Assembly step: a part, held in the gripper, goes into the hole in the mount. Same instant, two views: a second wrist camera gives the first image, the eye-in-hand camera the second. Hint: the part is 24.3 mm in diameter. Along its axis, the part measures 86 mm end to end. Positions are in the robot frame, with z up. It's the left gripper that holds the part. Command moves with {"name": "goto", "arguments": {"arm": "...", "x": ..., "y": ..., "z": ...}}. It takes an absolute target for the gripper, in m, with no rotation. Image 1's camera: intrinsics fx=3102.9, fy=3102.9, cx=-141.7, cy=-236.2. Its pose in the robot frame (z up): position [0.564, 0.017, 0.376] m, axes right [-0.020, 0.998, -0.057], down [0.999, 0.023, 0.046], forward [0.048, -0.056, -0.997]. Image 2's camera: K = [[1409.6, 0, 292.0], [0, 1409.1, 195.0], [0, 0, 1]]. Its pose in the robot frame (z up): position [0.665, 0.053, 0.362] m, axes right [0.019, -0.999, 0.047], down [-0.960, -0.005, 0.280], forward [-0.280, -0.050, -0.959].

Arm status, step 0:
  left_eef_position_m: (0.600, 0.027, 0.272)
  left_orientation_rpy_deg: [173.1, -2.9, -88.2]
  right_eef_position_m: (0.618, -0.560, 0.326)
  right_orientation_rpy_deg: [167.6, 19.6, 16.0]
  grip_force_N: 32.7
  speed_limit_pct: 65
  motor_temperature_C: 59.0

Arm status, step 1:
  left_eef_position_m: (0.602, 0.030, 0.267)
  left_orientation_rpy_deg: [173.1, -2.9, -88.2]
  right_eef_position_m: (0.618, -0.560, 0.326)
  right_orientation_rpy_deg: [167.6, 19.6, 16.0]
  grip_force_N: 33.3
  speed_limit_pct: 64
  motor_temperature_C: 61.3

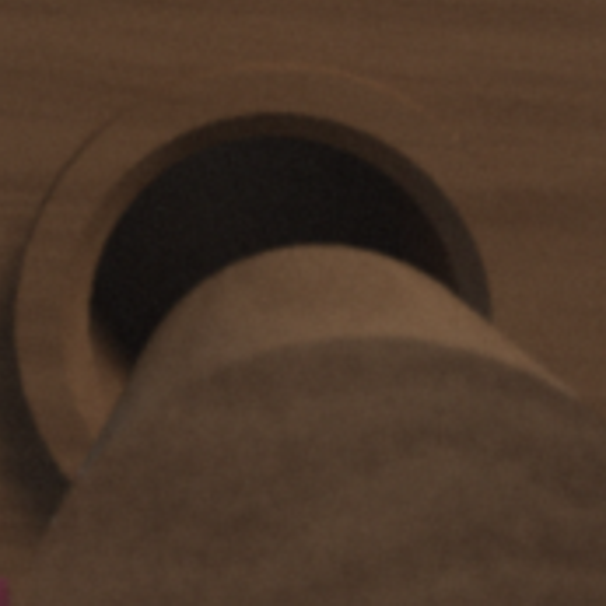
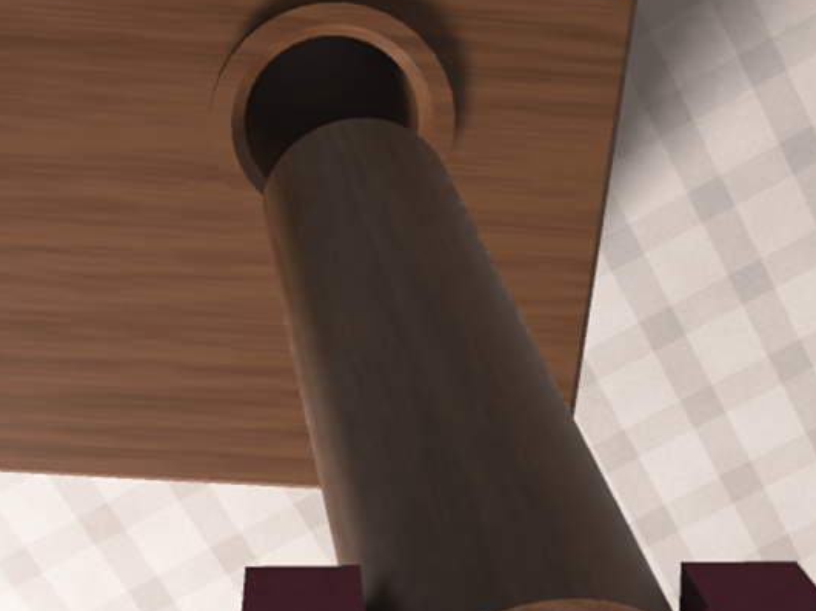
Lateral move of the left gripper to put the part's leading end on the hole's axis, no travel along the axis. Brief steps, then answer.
Now at (0.602, 0.030, 0.267)
Move by (0.001, 0.000, 0.000)
x: 0.602 + 0.001 = 0.603
y: 0.030 + 0.000 = 0.030
z: 0.267 + 0.000 = 0.267
Final answer: {"name": "goto", "arguments": {"arm": "left", "x": 0.603, "y": 0.030, "z": 0.267}}

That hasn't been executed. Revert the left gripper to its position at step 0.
{"name": "goto", "arguments": {"arm": "left", "x": 0.600, "y": 0.027, "z": 0.272}}
